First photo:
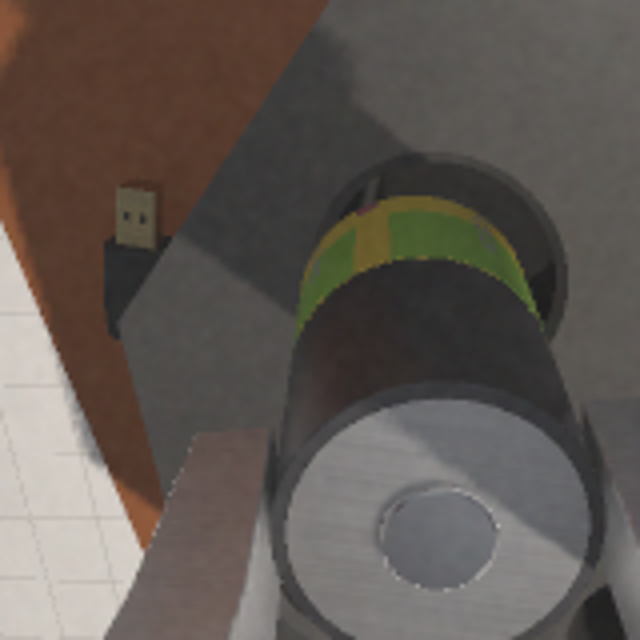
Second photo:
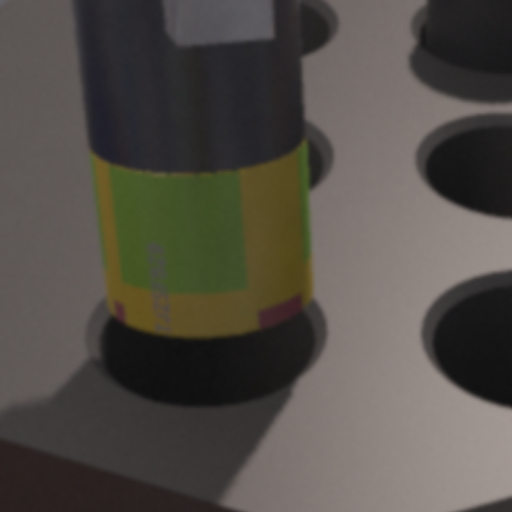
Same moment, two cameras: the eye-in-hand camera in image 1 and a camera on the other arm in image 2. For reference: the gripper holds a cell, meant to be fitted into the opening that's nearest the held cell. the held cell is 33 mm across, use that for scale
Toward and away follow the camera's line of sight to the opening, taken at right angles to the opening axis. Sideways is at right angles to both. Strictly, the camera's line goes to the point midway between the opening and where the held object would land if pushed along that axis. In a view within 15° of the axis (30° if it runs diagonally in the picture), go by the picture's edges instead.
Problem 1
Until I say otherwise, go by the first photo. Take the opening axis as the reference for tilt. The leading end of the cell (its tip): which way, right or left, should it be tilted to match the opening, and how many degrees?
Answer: Right, 12°
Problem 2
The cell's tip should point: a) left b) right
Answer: b
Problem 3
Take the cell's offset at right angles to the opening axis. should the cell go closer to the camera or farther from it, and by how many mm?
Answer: closer to the camera, 1.6 mm
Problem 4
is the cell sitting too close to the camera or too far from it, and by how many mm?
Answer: too far from the camera, 1.6 mm
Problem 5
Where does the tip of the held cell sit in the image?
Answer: [413, 303]
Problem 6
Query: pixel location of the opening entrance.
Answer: [437, 280]
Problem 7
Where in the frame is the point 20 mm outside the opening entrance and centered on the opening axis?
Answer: [412, 329]
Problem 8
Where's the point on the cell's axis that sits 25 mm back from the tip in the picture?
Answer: [421, 377]
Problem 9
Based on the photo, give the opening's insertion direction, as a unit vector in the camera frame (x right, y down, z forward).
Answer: [0.20, -0.40, 0.89]
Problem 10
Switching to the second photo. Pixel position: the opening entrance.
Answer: [207, 330]
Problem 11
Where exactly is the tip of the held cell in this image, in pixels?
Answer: [211, 295]
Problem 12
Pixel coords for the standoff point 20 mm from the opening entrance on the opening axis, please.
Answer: [201, 230]
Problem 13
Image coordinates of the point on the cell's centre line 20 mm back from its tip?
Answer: [201, 177]
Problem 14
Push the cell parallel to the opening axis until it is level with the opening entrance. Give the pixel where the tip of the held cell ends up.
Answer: [214, 337]
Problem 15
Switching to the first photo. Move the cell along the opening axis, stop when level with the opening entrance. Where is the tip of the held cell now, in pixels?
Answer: [423, 283]
